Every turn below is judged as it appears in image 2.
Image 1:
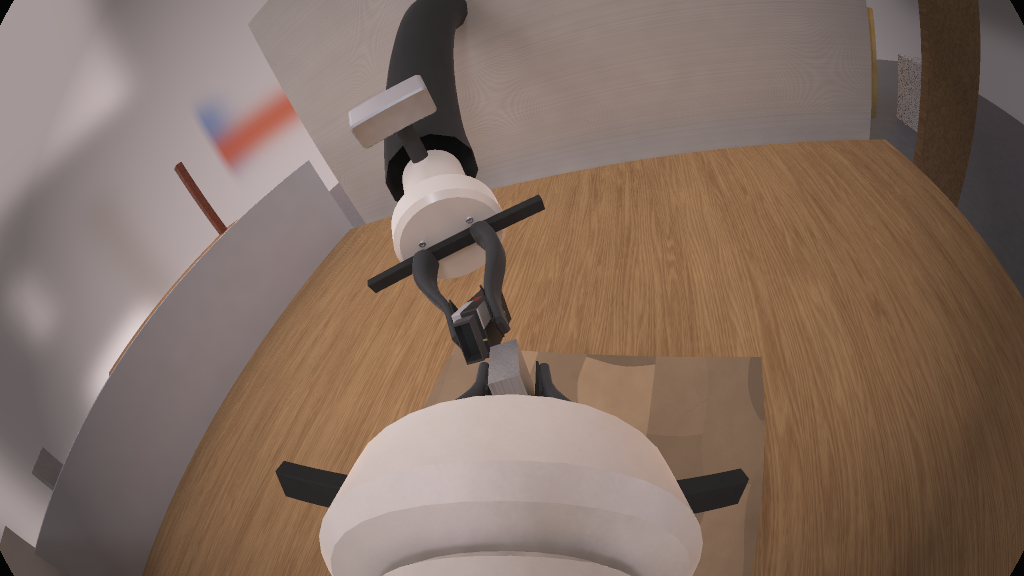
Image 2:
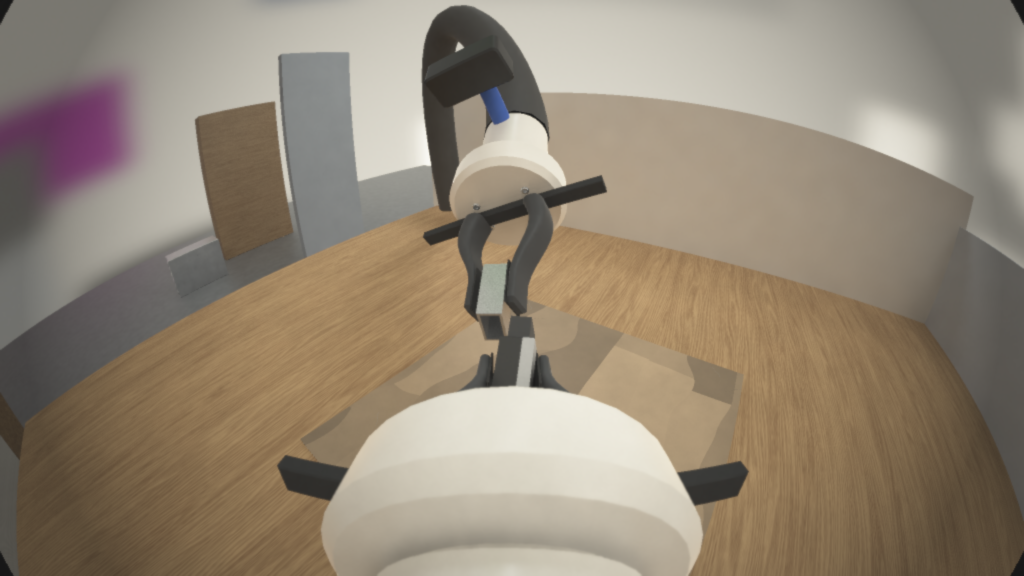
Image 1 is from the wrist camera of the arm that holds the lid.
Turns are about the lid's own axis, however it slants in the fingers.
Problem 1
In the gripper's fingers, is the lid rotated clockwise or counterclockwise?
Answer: clockwise
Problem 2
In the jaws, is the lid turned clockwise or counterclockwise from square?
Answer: clockwise
